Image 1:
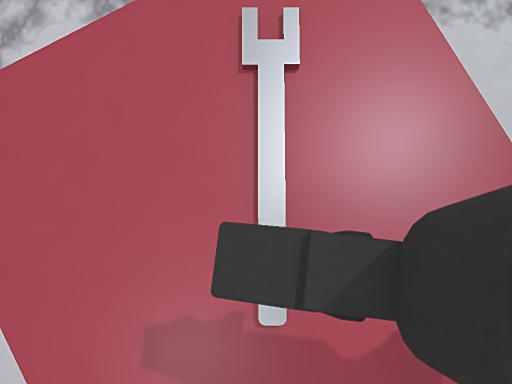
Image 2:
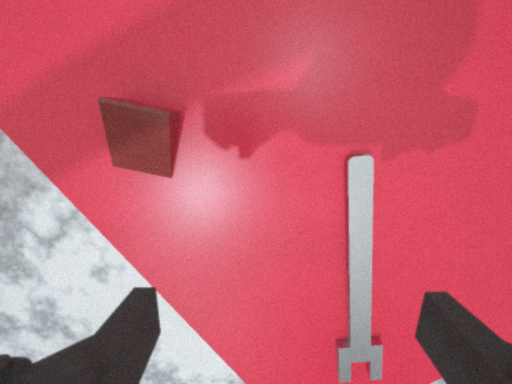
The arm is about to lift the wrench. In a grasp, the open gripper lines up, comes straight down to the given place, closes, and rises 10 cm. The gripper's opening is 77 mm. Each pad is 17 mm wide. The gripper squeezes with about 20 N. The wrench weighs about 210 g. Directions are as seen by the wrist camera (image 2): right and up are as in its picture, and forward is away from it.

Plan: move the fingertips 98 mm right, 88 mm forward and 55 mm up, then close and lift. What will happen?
A finger hits the wrench on the way in.
